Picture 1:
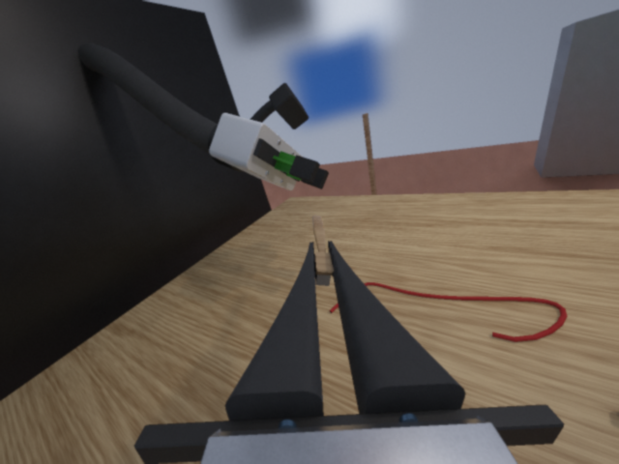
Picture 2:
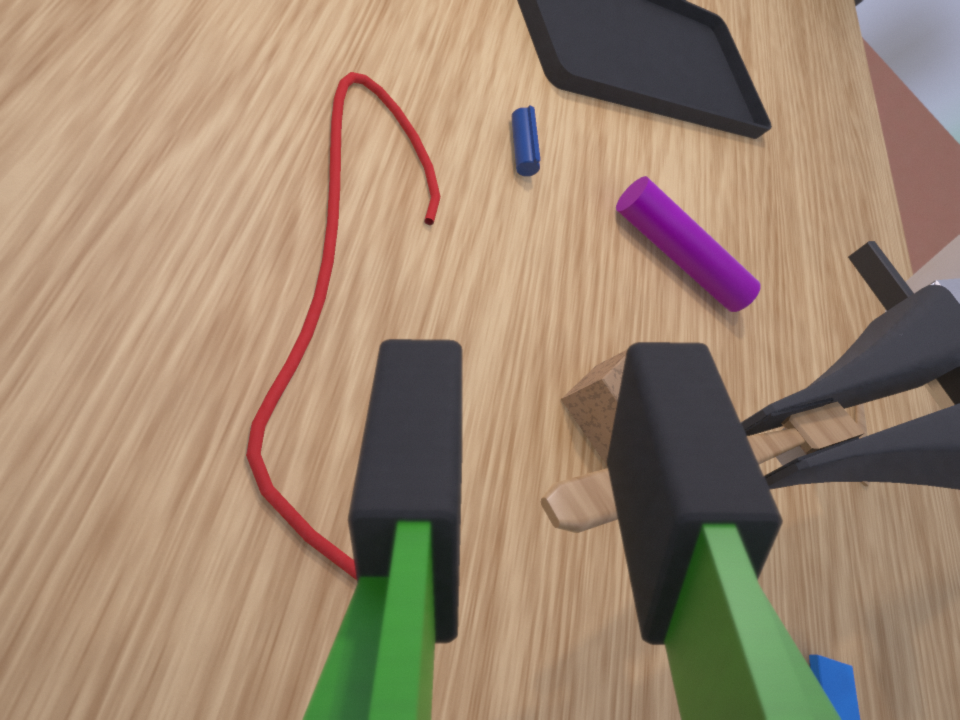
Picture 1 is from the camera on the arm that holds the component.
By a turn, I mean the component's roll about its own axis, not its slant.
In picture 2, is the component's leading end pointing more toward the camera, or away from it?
toward
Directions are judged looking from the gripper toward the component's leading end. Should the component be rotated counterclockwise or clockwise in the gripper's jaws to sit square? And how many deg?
counterclockwise, 8.6°
